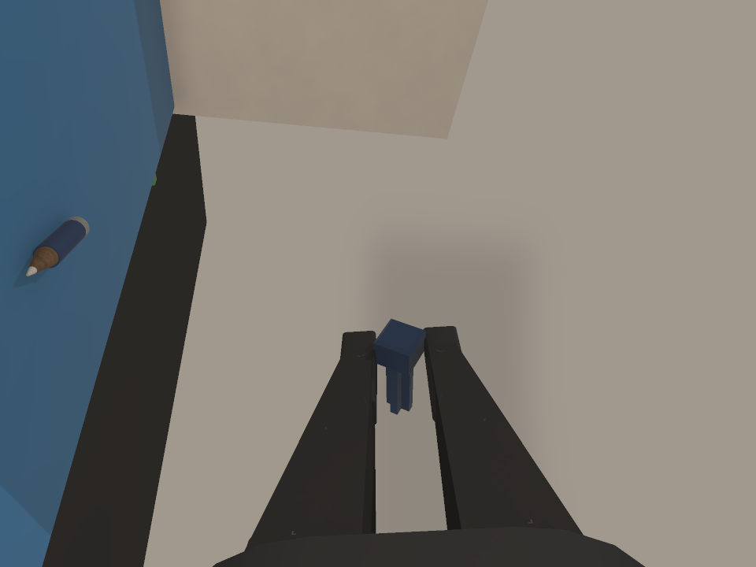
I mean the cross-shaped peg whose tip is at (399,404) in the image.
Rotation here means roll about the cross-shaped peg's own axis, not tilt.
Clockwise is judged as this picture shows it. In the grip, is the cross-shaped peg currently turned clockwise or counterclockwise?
Clockwise
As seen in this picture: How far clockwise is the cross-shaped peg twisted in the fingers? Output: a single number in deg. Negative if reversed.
29
